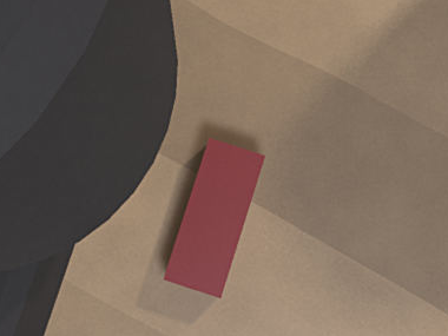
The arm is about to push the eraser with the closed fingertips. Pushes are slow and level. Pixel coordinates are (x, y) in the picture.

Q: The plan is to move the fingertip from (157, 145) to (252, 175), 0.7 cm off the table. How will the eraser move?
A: It slides, and turns clockwise by about 40° (seen from above).
